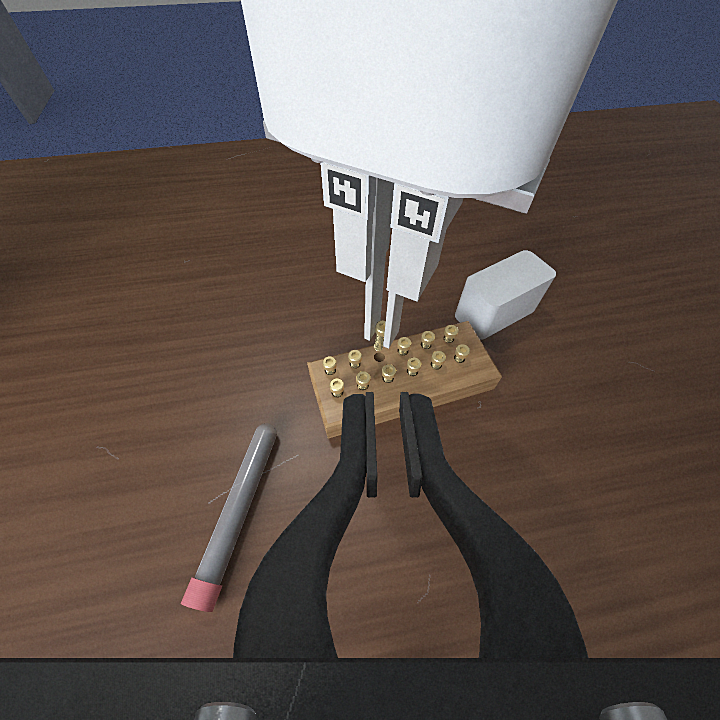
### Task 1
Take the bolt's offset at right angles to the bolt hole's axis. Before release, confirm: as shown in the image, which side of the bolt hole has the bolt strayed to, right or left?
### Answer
Left
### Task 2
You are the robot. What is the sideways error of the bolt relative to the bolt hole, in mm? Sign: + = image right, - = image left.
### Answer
-1.0 mm
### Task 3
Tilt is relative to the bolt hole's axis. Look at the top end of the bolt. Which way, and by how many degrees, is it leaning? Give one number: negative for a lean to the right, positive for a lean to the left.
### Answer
-4°
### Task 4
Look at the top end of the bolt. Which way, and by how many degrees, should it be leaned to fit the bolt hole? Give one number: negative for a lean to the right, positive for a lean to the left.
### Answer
+4°
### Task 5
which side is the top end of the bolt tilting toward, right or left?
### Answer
right
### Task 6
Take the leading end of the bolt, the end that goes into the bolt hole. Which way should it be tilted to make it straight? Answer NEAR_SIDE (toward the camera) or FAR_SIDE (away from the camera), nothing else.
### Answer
NEAR_SIDE
